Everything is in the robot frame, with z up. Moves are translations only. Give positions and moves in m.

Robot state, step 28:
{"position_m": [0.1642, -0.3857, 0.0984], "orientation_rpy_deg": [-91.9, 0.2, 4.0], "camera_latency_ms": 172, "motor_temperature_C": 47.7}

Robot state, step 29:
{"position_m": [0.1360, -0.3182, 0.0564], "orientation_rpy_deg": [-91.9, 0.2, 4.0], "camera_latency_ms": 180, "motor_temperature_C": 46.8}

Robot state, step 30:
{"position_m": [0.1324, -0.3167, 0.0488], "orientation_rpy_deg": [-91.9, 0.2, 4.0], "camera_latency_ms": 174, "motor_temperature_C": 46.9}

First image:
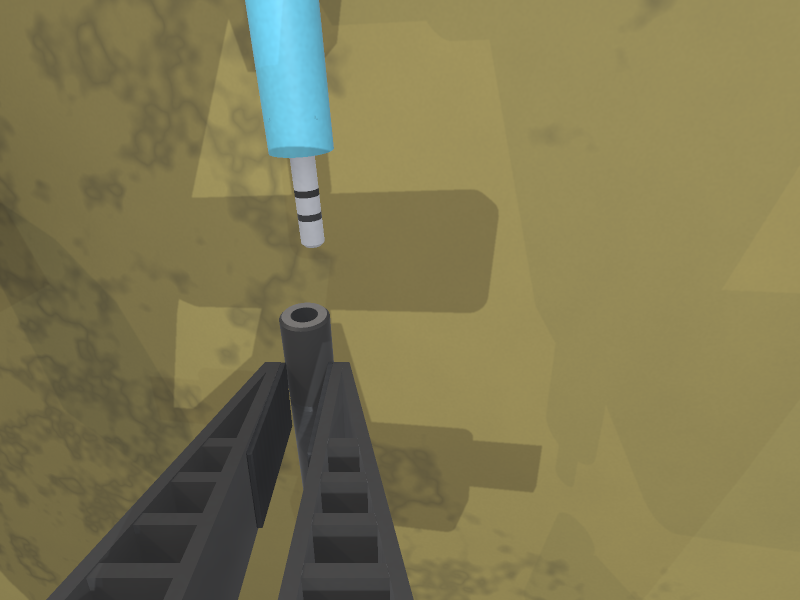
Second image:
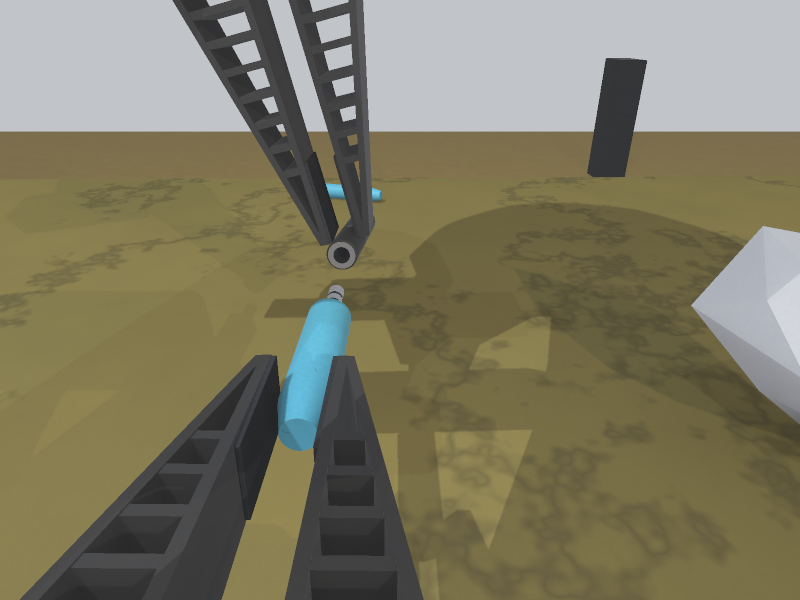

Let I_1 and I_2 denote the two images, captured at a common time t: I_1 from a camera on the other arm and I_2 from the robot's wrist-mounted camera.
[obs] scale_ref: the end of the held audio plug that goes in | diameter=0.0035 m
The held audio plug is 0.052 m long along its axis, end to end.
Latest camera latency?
174 ms
